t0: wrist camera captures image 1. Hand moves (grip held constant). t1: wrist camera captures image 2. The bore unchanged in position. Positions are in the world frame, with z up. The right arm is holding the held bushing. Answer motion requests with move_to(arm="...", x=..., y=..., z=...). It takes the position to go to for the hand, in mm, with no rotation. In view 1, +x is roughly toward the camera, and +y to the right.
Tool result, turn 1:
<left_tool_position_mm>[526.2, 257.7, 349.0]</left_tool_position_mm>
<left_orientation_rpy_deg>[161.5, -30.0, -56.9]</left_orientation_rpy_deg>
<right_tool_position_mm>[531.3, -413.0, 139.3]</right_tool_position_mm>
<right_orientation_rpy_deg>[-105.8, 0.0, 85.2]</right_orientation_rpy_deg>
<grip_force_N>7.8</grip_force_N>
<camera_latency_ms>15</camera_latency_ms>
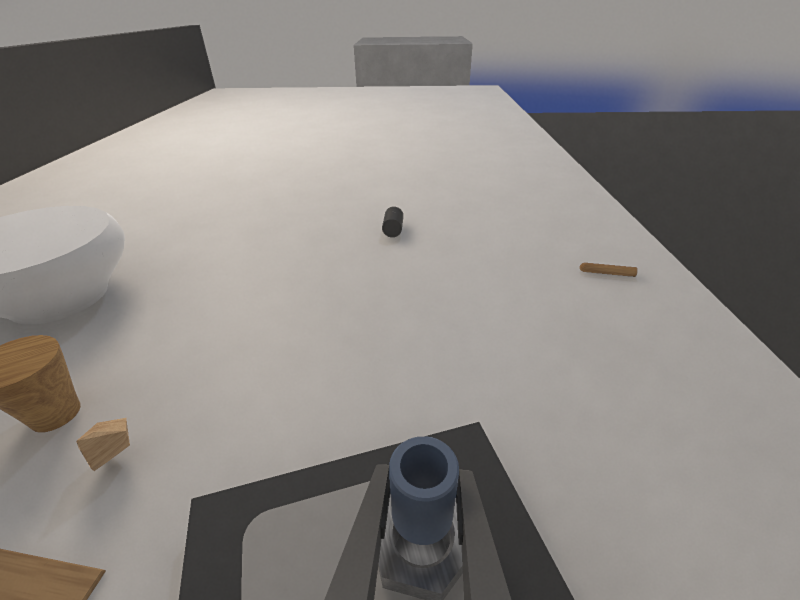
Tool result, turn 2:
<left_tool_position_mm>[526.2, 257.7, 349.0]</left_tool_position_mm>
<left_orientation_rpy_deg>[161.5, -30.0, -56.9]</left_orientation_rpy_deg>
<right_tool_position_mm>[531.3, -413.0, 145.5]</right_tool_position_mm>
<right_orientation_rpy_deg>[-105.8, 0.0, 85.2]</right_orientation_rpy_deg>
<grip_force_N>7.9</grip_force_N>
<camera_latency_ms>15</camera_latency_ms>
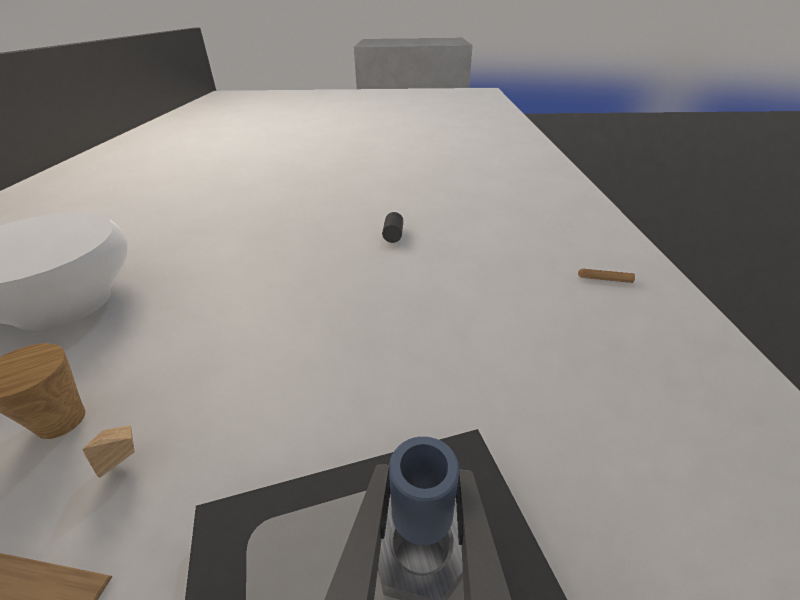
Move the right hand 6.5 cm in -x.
move_to(arm="right", x=466.3, y=-413.0, z=145.5)
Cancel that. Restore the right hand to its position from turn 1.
move_to(arm="right", x=531.3, y=-413.0, z=139.3)
